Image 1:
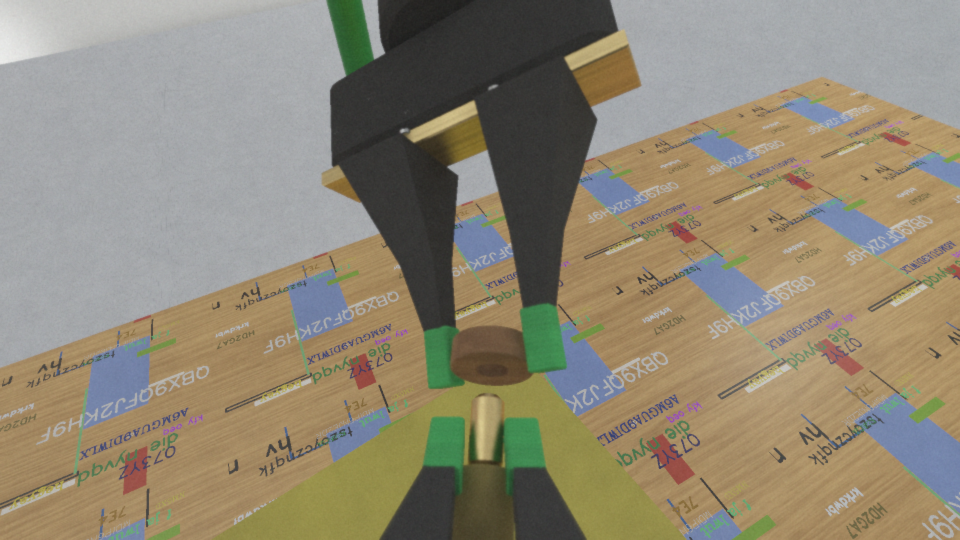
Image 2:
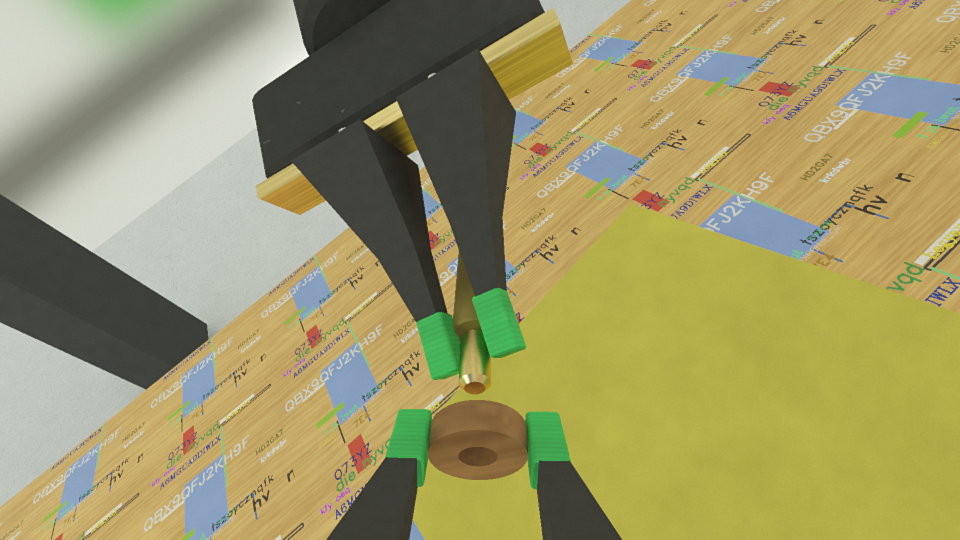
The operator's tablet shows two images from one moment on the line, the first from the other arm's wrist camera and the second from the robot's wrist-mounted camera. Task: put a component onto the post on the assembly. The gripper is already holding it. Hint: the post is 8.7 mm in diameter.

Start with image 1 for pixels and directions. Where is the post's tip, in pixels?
(488, 396)
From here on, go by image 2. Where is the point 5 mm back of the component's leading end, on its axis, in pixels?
(478, 445)
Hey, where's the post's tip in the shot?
(474, 388)
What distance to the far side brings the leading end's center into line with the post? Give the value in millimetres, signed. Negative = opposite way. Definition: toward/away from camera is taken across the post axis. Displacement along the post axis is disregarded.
-3.4
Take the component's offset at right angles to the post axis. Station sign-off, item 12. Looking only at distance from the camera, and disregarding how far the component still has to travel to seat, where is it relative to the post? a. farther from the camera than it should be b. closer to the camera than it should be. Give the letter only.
a
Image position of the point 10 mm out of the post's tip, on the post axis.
(473, 422)
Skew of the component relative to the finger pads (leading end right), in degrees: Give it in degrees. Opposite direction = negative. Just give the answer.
0
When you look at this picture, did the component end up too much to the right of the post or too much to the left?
right
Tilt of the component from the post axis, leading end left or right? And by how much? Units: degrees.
0°
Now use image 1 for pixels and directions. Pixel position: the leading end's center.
(492, 370)
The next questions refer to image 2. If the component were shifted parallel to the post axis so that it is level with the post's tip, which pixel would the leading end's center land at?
(479, 396)
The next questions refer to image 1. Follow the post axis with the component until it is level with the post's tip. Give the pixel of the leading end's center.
(490, 401)
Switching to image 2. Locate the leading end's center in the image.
(478, 426)
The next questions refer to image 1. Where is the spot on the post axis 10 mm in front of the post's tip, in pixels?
(490, 361)
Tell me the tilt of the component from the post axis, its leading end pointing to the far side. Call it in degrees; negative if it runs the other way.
0
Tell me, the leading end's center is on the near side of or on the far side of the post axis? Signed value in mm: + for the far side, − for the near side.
3.6
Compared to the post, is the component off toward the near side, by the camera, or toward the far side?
Toward the far side, 3.6 mm.
